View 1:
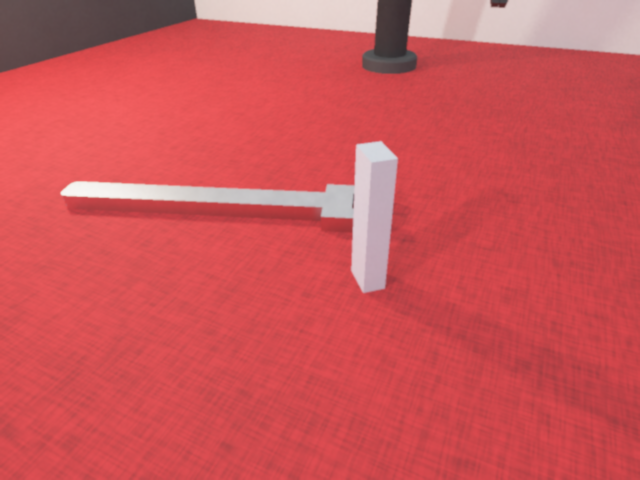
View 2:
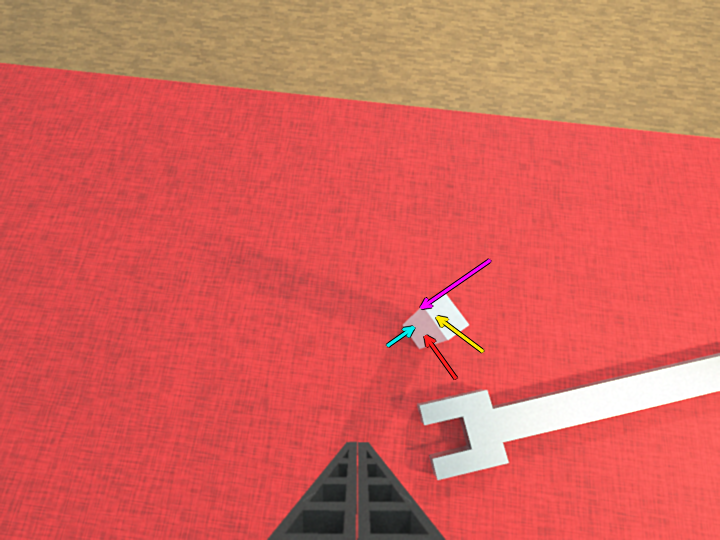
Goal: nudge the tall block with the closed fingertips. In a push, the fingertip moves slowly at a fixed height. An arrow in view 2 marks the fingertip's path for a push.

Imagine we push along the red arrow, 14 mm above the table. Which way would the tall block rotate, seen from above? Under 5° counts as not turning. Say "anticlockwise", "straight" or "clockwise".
straight
